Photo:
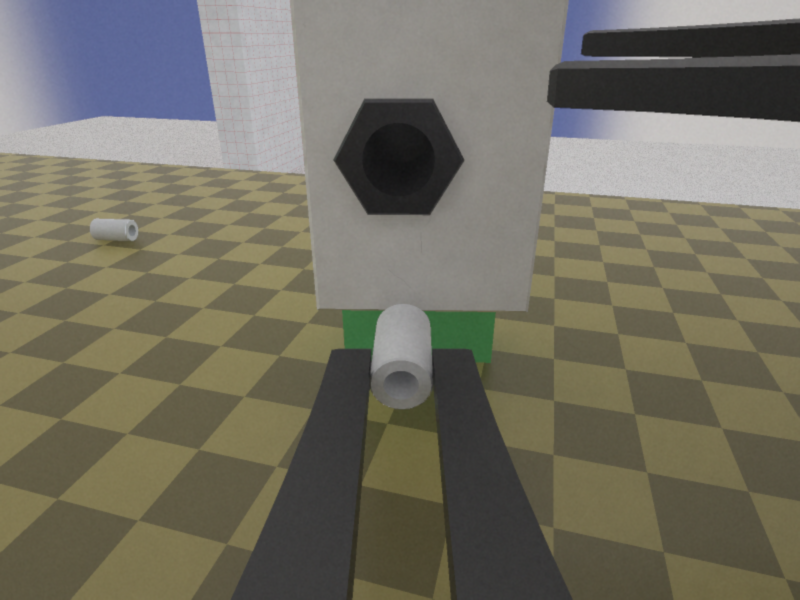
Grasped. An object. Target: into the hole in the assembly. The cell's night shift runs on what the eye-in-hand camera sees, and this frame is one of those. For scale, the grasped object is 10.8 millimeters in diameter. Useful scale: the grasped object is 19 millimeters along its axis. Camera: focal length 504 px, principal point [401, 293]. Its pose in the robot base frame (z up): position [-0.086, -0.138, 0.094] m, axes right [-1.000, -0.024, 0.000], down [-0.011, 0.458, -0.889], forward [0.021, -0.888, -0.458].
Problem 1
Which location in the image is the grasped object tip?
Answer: [403, 327]

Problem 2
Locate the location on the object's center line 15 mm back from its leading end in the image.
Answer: [401, 371]

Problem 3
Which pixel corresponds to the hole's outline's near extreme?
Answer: [400, 122]

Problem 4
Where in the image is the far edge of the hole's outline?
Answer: [396, 196]

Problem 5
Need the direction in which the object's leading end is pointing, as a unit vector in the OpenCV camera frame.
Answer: [0.02, -0.46, 0.89]

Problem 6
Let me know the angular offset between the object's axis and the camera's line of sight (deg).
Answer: 31°

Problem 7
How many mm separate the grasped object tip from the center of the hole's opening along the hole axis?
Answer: Unclear from nearly end-on: roughly 0 to 10 mm. A side view would settle it.

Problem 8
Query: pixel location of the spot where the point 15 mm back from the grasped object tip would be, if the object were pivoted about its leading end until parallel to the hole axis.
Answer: [401, 371]

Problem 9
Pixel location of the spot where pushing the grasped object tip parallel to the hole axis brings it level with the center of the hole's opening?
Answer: [403, 322]

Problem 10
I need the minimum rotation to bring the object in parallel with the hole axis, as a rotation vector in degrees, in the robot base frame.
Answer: [0, 0, 0]

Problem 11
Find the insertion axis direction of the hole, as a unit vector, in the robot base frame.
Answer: [0.00, -1.00, 0.00]

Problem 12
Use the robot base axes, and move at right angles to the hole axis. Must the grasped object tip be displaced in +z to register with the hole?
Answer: yes

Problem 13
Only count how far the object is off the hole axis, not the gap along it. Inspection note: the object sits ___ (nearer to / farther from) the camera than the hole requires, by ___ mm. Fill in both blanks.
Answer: Farther from, 32.7 mm

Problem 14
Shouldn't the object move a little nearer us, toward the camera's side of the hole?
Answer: Yes

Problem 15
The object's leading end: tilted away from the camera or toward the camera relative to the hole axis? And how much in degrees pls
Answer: 0°

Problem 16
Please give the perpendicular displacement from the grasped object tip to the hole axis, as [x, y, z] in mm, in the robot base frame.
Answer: [1.0, 0.0, 32.8]

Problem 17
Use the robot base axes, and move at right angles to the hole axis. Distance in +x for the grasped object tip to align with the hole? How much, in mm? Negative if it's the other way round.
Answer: 1.0
